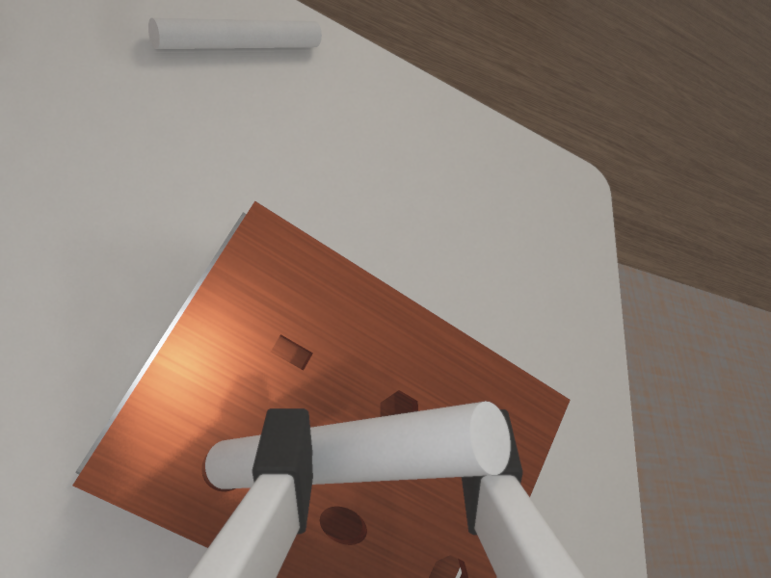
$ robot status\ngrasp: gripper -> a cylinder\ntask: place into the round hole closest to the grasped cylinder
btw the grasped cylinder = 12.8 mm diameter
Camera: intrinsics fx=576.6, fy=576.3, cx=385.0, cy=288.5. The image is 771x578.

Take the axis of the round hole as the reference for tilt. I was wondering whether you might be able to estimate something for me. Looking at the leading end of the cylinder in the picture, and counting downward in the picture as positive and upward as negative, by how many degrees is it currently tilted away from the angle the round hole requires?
+10°
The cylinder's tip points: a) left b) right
a
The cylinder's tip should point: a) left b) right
b
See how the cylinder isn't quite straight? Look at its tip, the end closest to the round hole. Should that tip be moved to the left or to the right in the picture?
Right
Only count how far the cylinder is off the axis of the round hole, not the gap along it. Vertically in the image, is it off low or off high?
High
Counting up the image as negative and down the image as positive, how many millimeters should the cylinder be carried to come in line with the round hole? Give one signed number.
+2.4 mm
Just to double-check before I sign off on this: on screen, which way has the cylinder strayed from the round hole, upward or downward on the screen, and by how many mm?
Upward, 2.4 mm
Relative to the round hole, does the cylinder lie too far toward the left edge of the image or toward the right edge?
It lies too far toward the left edge.
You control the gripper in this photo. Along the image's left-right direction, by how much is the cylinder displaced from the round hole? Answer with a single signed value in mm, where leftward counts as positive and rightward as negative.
+0.8 mm
